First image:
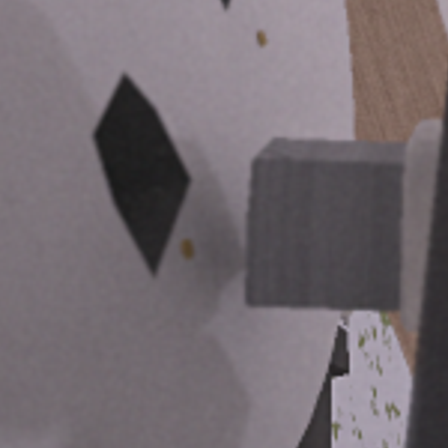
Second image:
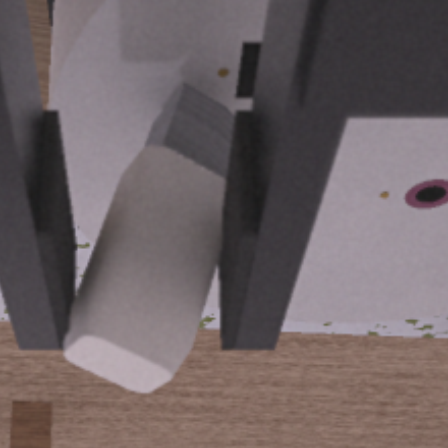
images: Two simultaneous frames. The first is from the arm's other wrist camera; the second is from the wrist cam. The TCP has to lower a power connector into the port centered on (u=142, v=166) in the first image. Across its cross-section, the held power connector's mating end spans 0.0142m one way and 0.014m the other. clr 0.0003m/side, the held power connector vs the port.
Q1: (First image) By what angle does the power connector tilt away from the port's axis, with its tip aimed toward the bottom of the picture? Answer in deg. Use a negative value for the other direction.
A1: -14
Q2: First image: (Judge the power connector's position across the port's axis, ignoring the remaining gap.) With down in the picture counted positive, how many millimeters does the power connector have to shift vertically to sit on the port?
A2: -7.1 mm
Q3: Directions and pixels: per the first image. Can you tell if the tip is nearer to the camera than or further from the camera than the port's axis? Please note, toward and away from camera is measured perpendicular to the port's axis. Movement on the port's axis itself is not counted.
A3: further
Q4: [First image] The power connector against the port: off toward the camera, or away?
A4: away
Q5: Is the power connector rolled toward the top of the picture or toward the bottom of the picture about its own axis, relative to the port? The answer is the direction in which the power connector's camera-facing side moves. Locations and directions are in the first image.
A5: up
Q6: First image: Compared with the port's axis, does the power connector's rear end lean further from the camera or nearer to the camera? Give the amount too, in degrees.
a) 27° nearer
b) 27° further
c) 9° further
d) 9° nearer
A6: c
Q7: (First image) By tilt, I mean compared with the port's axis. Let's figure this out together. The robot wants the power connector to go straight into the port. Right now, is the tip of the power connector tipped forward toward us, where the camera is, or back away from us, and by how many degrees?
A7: Forward toward us, 9 degrees.
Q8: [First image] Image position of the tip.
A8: (261,216)
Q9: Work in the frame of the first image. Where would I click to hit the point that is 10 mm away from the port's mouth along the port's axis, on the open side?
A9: (244,143)
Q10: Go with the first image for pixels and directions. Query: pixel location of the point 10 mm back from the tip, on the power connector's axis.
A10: (359,219)
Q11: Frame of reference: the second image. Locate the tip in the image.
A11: (201,121)
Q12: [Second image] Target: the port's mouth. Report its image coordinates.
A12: (279,71)
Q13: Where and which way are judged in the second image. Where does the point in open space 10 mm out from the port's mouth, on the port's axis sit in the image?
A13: (282,116)
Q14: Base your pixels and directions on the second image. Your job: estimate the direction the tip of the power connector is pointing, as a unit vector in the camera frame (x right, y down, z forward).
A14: [0.29, -0.88, 0.38]
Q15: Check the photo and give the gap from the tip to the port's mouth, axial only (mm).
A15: 4.8
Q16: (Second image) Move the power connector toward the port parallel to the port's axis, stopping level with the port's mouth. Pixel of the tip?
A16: (200,100)
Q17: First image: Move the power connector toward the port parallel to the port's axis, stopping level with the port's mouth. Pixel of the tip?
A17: (217,225)
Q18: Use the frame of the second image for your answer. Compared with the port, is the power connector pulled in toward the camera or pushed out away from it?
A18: Pushed out
